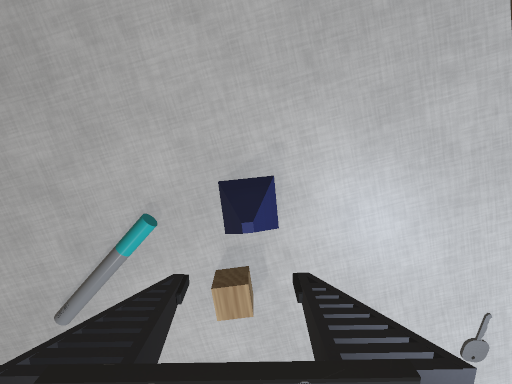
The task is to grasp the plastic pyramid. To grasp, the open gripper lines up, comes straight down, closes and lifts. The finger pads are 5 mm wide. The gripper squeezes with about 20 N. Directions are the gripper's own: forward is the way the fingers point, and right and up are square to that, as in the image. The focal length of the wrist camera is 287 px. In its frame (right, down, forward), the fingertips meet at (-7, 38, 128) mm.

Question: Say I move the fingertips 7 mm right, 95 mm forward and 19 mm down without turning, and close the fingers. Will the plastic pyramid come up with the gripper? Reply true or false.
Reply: false
